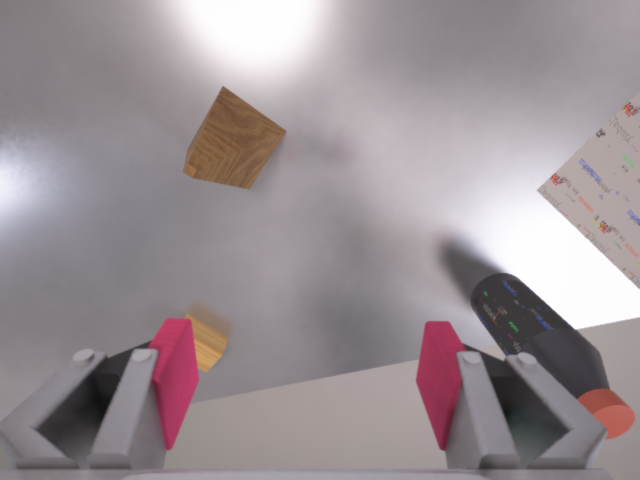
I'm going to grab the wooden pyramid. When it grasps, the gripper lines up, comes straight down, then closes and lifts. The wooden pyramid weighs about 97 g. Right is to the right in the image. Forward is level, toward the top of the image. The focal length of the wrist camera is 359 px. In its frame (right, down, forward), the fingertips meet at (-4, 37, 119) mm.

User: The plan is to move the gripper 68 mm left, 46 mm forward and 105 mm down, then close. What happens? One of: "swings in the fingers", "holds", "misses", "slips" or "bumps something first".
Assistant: holds

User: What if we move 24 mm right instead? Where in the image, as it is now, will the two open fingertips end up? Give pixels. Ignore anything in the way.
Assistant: (267, 350) and (489, 352)

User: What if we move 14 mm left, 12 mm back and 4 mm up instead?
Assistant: (152, 389) and (376, 391)
